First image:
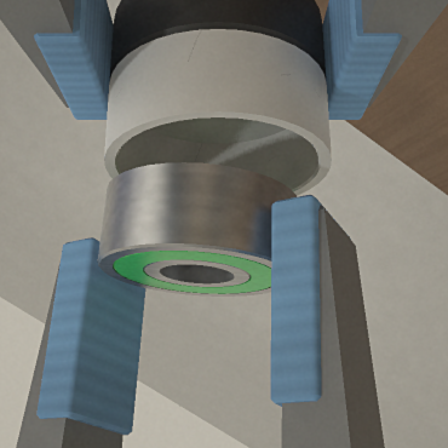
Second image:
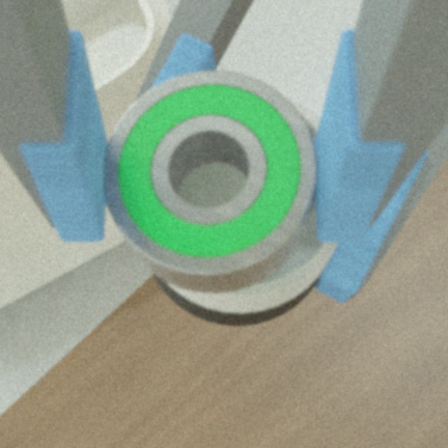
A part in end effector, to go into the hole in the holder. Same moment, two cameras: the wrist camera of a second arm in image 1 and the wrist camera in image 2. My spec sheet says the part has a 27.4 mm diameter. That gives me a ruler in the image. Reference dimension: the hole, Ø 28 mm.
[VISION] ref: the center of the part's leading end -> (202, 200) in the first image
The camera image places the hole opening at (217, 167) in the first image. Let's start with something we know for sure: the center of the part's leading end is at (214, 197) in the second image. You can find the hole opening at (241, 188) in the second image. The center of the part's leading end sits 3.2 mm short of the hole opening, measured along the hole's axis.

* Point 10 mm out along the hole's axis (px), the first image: (217, 235)
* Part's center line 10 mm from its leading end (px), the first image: (197, 268)
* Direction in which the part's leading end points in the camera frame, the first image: [0.07, -0.93, 0.35]
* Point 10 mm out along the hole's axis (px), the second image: (244, 161)
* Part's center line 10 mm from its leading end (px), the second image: (209, 171)
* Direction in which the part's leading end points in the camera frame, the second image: [0.11, 0.21, 0.97]
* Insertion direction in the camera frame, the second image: [0.03, 0.21, 0.98]
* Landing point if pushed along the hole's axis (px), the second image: (214, 205)
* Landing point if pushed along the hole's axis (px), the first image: (203, 179)
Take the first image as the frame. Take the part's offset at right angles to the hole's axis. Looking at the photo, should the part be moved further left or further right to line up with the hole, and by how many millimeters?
Further right, 2.1 mm
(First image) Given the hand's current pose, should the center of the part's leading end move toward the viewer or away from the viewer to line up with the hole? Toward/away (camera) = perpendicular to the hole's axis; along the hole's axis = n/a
Toward
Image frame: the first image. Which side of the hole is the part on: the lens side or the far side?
the far side
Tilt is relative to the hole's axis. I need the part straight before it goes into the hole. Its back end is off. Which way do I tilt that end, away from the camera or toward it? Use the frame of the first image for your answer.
Toward the camera.
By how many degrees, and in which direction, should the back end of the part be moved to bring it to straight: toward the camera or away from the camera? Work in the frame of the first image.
2.6°, toward the camera
